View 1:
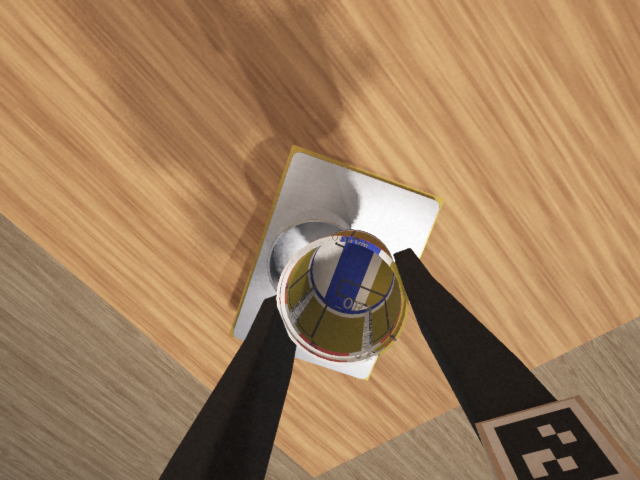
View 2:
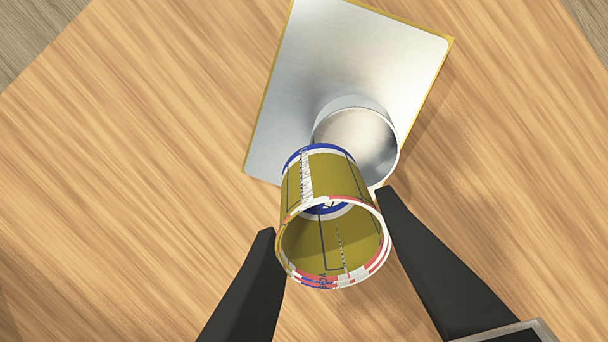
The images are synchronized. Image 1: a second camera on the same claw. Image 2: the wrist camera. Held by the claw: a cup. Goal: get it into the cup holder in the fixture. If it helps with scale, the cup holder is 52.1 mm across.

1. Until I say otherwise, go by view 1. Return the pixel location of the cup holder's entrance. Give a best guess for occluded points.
[314, 266]
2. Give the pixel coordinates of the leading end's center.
[352, 270]
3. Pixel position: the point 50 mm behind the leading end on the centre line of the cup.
[342, 296]
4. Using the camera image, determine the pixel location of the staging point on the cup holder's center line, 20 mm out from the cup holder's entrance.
[314, 277]
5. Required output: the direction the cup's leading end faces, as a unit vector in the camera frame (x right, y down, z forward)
[0.16, -0.11, 0.98]
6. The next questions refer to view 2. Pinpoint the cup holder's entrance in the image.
[354, 151]
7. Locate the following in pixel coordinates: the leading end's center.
[320, 177]
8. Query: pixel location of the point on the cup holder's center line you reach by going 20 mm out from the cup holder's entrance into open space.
[355, 163]
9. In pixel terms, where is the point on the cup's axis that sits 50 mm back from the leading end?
[331, 236]
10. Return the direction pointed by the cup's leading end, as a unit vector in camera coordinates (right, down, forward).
[-0.06, -0.50, 0.87]
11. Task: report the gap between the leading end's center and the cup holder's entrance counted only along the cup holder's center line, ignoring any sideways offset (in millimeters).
27.0 mm
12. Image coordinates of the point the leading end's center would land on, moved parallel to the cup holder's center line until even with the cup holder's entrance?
[322, 159]
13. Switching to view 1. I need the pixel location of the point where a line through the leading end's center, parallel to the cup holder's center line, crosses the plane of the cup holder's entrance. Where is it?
[348, 256]
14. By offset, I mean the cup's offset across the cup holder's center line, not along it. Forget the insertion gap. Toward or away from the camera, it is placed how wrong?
Too much toward the camera
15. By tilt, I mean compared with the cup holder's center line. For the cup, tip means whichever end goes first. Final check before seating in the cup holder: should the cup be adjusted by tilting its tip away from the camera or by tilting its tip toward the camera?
It should be adjusted by tilting its tip 7° toward the camera.
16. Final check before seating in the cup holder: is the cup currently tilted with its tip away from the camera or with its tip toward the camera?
It is tilted with its tip 7° away from the camera.
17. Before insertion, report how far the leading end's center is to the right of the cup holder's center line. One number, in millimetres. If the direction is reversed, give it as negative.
19.6
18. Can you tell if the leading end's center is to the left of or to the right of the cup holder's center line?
right
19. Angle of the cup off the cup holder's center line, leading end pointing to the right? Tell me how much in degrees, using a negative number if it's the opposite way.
8
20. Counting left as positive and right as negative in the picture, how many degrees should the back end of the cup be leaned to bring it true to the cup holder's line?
-8°
